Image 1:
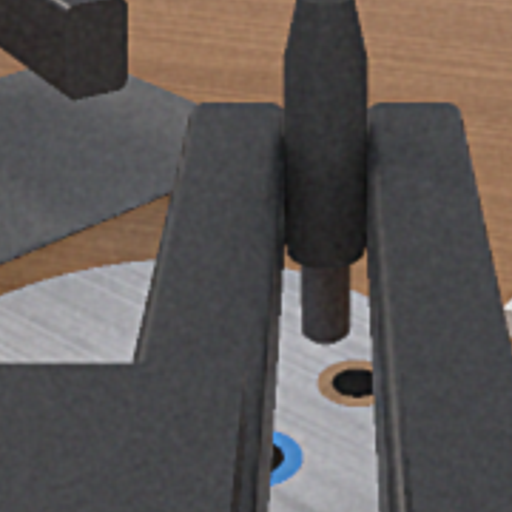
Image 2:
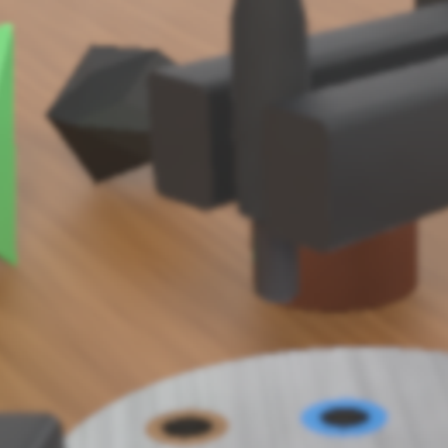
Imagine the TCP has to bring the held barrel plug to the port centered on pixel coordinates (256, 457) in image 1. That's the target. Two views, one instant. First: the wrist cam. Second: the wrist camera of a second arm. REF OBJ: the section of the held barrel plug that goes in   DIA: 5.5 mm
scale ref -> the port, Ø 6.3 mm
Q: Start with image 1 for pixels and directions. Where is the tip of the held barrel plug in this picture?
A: (325, 335)
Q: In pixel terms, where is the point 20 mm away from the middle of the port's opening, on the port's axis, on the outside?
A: (252, 305)
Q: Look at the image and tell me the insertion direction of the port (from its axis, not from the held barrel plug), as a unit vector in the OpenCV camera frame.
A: [0.00, 0.92, 0.39]
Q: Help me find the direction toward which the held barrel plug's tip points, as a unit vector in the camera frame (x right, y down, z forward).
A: [0.00, 0.92, 0.39]
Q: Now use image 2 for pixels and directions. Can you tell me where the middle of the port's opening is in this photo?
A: (344, 417)
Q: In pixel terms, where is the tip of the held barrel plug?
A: (277, 297)
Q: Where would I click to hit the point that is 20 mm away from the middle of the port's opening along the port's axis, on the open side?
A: (342, 262)
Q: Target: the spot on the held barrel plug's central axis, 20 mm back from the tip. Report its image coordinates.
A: (272, 134)
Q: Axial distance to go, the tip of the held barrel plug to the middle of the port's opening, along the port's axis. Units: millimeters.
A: 14.3 mm
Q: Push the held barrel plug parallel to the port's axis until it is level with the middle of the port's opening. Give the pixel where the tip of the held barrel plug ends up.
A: (280, 406)
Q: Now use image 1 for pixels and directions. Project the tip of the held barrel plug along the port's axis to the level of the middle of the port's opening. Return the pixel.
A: (325, 441)
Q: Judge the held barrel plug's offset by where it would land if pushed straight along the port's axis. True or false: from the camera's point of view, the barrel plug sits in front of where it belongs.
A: False
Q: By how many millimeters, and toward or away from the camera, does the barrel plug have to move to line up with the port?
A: 2.8 mm toward the camera.
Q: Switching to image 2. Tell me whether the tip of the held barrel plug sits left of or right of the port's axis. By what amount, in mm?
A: left, 7.6 mm
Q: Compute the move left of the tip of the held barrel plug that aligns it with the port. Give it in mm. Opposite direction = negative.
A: -7.6
